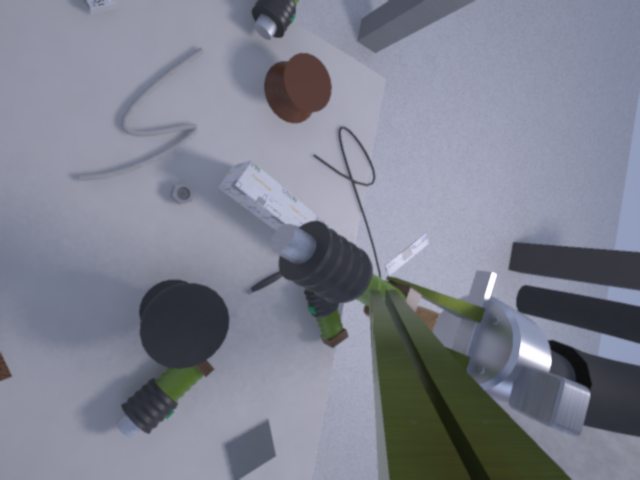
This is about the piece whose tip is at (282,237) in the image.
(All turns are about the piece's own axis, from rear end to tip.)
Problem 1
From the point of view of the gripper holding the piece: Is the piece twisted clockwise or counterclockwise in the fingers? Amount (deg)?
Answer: 1 degree clockwise

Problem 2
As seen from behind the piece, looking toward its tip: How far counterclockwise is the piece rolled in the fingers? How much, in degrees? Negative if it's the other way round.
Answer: -1
